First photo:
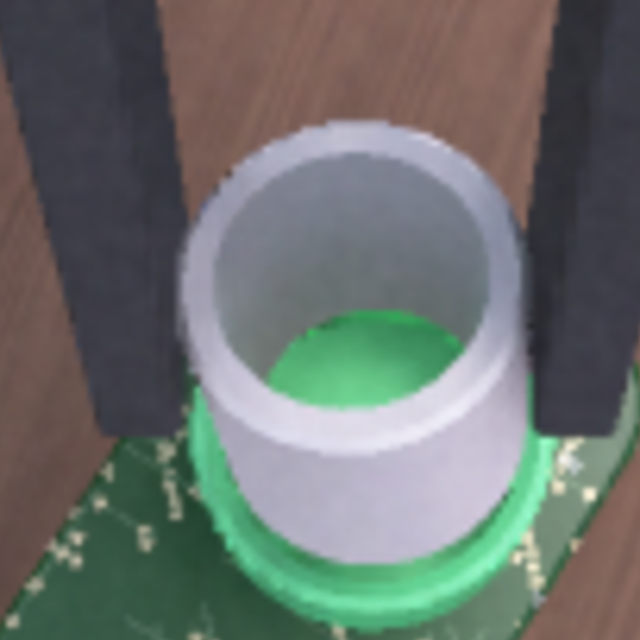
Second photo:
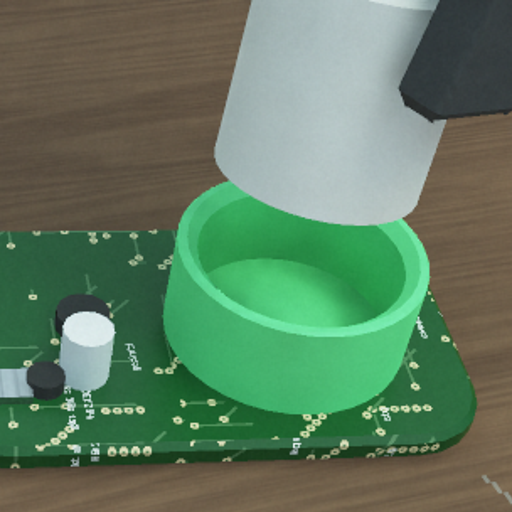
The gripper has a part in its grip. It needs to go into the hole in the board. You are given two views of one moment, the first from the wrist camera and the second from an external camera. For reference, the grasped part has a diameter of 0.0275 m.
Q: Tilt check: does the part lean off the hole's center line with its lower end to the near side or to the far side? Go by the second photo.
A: Near side
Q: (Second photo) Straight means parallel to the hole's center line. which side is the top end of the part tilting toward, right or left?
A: right
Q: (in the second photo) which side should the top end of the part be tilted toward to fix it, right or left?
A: left
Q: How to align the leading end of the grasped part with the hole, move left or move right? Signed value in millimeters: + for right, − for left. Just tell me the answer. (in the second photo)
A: 1.0
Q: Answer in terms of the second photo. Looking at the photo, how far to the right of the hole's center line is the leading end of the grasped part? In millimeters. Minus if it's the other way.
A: -1.0
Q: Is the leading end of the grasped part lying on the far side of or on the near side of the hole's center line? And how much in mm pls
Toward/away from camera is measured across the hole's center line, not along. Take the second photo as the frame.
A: Near side, 1.5 mm
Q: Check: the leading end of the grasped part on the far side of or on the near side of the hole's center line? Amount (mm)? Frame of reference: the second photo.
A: Near side, 1.5 mm
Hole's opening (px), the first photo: (373, 430)
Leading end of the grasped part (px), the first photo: (374, 418)
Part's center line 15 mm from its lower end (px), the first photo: (363, 351)
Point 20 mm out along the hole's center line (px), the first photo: (374, 382)
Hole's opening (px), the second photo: (303, 248)
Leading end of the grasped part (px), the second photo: (316, 172)
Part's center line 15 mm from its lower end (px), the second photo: (348, 65)
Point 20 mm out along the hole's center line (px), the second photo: (335, 127)
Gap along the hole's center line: 13.7 mm
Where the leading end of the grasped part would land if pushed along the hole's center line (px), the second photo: (295, 253)
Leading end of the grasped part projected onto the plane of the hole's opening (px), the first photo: (373, 448)
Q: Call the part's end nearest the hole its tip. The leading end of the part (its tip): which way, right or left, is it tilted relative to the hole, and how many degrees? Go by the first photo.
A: Right, 4°
